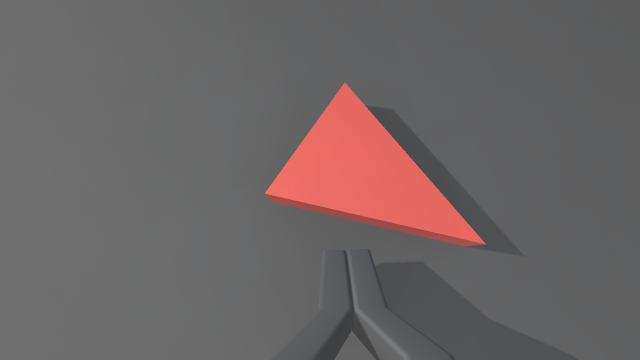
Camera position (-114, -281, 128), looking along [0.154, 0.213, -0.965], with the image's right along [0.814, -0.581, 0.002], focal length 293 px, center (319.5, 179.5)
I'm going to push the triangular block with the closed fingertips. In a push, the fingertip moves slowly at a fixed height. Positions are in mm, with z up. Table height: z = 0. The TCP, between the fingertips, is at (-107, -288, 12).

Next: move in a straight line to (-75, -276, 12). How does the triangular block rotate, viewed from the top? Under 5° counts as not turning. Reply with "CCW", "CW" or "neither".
CCW

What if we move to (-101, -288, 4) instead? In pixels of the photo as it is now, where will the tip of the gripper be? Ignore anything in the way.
(354, 254)

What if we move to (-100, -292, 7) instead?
(363, 261)

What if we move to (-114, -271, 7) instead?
(305, 238)
